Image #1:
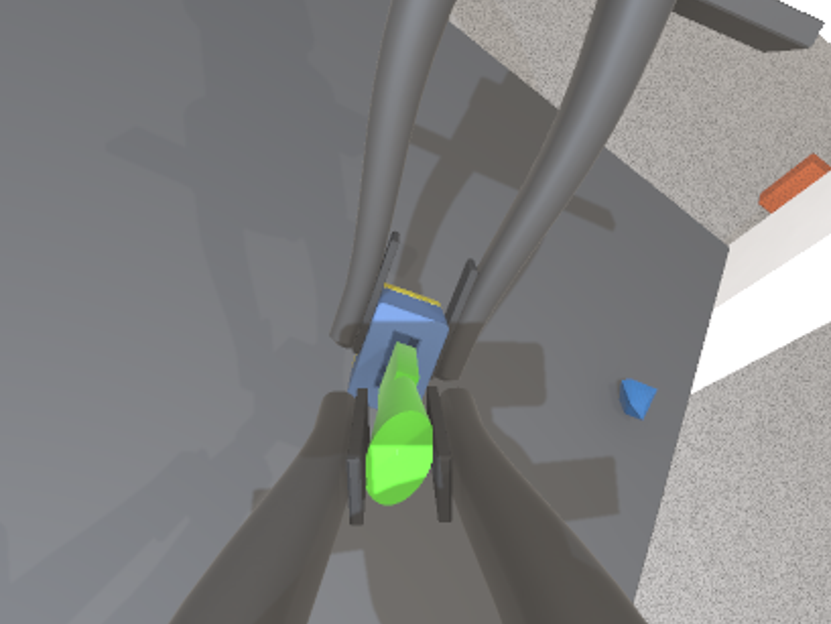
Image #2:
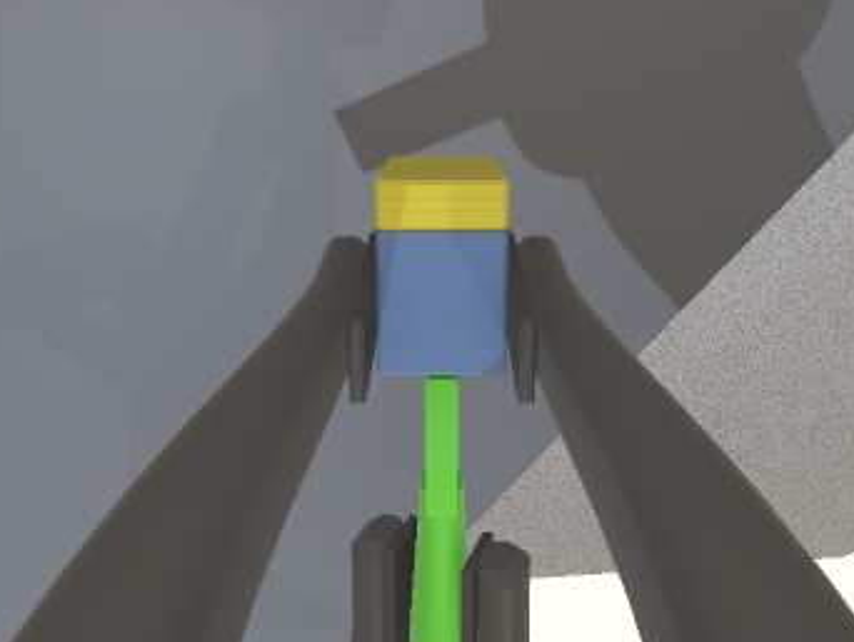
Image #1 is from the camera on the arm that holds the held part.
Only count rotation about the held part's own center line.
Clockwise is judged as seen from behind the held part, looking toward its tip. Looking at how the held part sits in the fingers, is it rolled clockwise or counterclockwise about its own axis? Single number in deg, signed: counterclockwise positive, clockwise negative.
-21
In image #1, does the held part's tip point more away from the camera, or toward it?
away
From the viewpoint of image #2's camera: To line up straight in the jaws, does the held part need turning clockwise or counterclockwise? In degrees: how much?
clockwise, 21°
